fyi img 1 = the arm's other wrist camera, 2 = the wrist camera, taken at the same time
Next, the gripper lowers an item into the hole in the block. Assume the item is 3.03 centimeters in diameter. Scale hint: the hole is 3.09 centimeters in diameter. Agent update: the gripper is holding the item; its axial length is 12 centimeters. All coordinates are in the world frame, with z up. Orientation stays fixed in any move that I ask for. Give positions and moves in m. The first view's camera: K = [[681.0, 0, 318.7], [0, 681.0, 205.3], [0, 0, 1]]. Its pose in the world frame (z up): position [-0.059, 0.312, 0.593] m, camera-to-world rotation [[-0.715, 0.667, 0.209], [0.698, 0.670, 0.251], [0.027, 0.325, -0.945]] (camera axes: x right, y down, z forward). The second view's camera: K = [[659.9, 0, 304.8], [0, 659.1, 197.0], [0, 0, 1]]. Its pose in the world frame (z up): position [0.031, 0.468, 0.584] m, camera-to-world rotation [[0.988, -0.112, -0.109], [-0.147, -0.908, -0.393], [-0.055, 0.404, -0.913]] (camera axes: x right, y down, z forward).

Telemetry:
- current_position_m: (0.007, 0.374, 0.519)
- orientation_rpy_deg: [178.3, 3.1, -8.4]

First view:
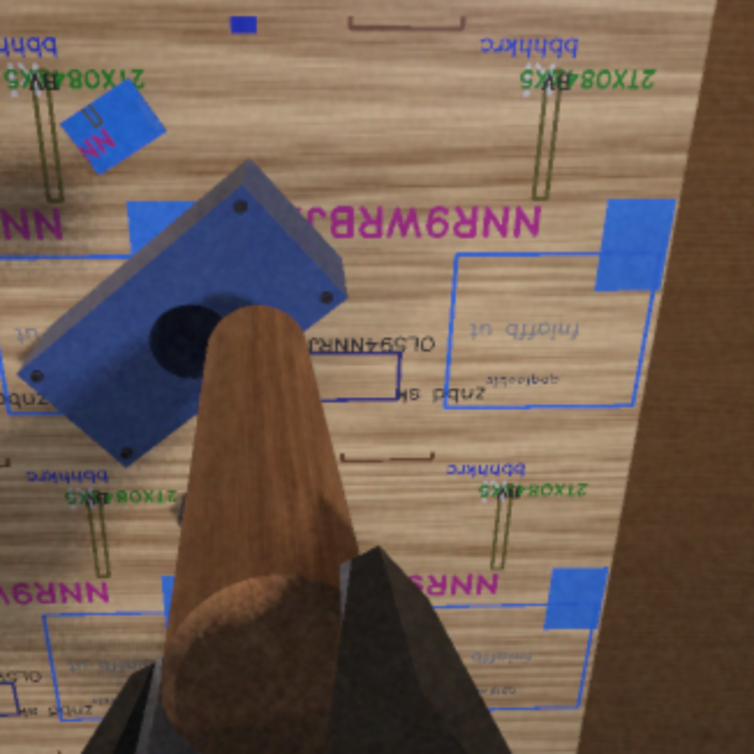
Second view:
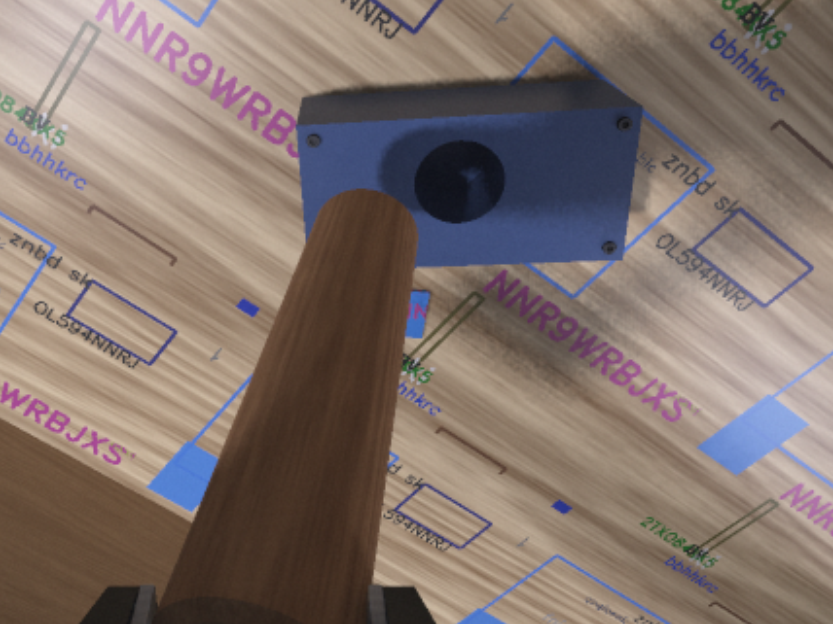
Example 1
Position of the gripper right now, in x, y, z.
(0.007, 0.374, 0.519)
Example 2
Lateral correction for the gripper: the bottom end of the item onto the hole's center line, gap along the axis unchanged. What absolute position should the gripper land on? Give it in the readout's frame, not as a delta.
(0.040, 0.369, 0.519)
